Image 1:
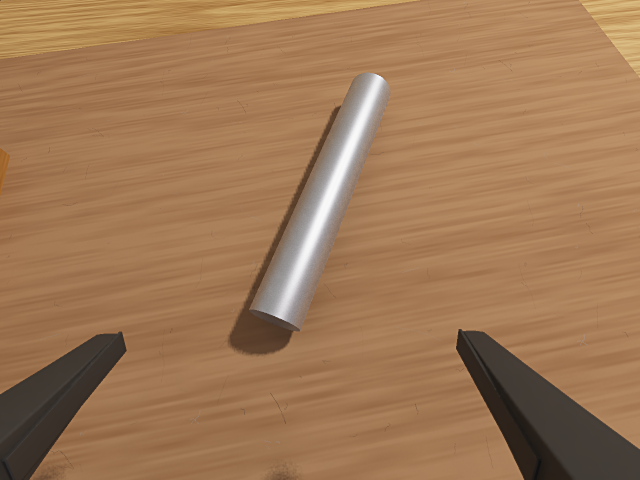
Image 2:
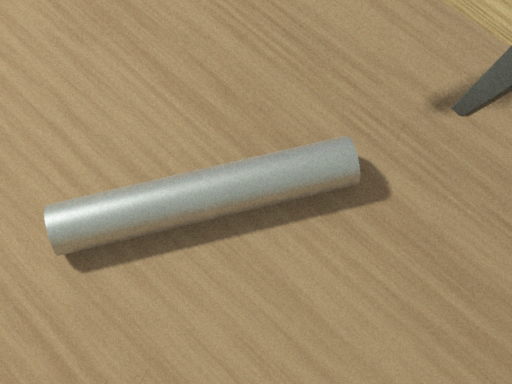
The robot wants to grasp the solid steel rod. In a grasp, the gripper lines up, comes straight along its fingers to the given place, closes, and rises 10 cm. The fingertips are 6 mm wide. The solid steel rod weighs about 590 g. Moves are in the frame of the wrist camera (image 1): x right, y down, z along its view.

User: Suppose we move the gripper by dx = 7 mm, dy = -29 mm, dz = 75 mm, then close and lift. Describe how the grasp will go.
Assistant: It slips out of the fingers as they lift.

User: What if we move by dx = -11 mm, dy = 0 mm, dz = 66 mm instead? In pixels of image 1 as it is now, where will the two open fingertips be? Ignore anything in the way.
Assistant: [180, 299] and [375, 297]

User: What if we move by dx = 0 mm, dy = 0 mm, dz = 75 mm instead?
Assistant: [211, 296] and [395, 294]

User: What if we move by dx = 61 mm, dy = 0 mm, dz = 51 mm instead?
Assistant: [342, 305] and [558, 303]

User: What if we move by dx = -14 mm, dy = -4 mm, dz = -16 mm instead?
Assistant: [20, 342] and [418, 340]

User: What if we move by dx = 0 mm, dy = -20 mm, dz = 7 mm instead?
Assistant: [138, 263] and [447, 259]

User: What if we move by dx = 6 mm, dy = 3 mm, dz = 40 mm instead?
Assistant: [200, 319] and [432, 317]

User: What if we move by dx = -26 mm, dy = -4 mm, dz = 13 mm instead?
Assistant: [61, 314] and [351, 312]

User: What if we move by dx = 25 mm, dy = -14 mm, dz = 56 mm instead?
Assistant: [257, 270] and [464, 268]
